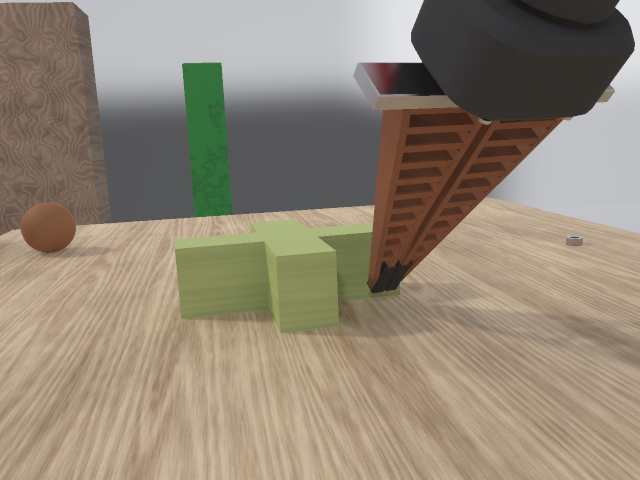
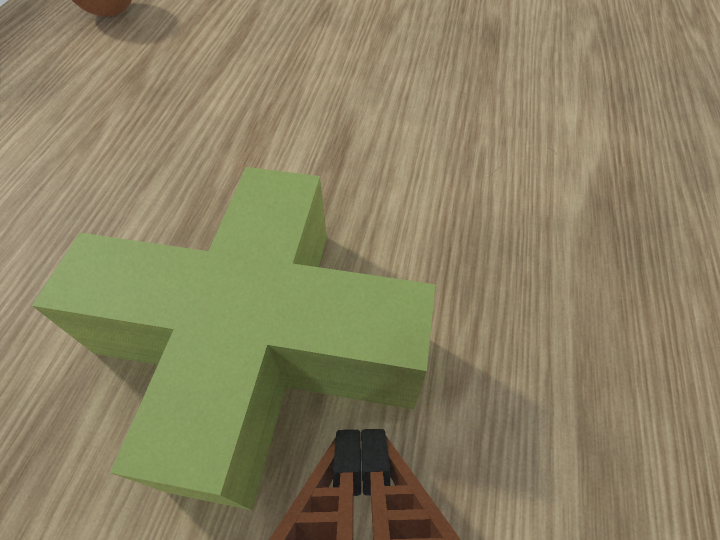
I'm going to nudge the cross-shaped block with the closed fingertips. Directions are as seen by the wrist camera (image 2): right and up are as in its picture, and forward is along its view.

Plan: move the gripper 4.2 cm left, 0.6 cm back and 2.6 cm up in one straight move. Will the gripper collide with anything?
Yes.

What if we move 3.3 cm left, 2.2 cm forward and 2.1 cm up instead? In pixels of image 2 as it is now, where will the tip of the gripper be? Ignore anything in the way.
(264, 353)
